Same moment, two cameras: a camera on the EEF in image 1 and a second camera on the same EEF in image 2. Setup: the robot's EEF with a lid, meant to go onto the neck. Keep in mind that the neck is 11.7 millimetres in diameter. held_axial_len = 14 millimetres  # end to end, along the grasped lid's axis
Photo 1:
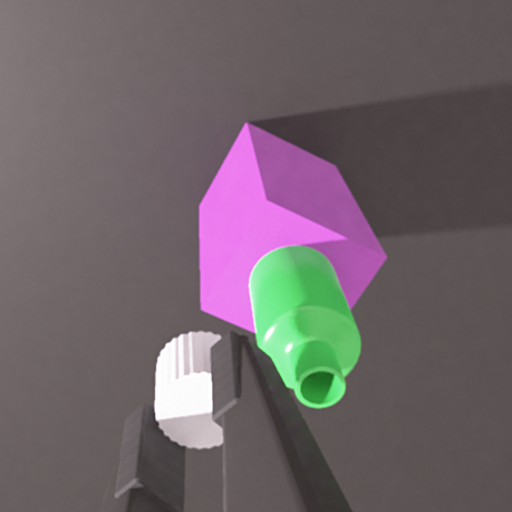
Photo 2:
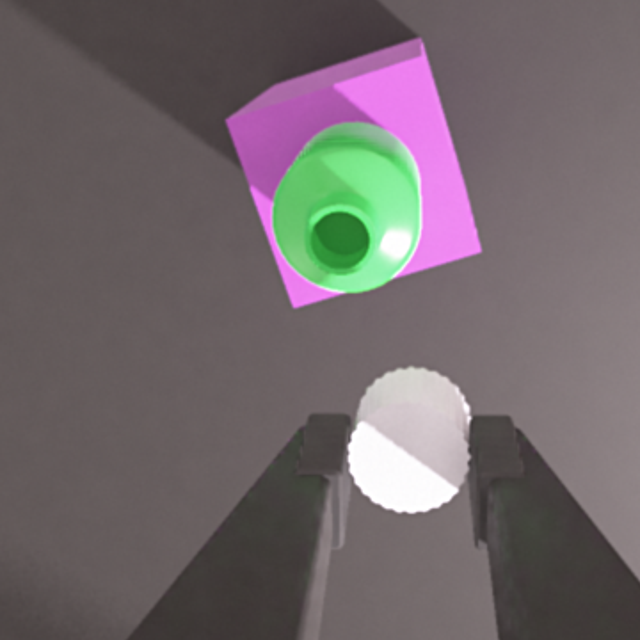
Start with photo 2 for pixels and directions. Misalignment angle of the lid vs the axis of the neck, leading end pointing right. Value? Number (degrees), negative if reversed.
2.9
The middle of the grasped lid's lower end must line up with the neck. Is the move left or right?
left
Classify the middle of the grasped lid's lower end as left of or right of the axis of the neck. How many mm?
right, 15 mm
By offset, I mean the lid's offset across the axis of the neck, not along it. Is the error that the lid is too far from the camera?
Yes
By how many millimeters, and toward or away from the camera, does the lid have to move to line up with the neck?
26 mm toward the camera.
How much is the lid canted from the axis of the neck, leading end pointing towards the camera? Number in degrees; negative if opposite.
0.8
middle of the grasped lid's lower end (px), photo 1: (199, 367)
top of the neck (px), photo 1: (320, 388)
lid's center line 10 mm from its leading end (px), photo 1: (200, 398)
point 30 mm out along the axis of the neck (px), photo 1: (350, 498)
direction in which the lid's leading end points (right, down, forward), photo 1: [-0.04, -0.32, 0.95]
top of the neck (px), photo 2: (340, 240)
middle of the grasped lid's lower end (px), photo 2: (413, 419)
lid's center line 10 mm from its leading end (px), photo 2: (410, 446)
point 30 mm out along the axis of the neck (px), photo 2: (324, 295)
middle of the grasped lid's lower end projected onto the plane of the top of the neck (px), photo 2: (413, 403)
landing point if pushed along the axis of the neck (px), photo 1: (198, 348)
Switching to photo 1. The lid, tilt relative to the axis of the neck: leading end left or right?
left
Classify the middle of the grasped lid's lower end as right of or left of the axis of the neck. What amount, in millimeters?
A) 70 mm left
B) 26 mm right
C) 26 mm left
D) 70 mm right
C
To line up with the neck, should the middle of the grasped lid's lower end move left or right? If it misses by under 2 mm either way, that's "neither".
right
